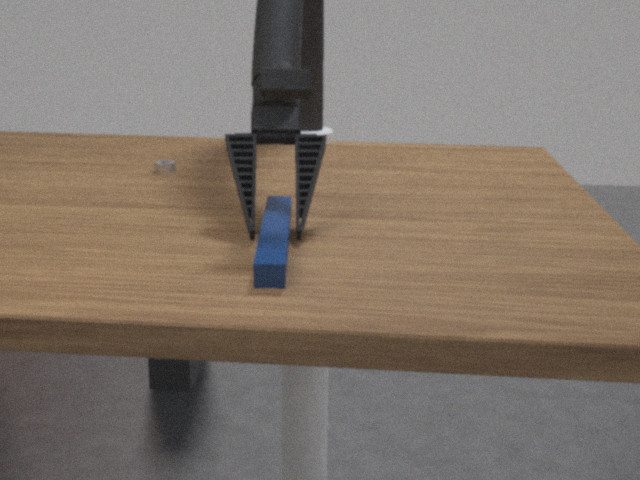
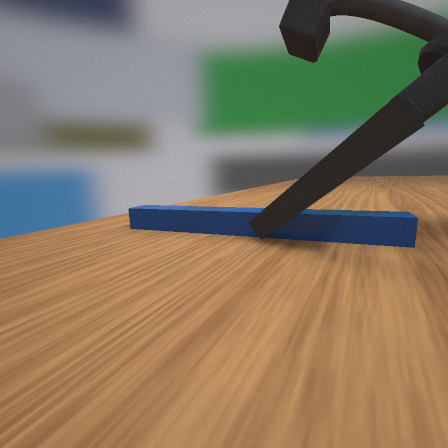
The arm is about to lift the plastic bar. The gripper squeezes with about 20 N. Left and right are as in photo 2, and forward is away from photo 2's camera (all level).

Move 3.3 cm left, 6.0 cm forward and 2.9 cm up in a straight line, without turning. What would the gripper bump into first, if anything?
The plastic bar
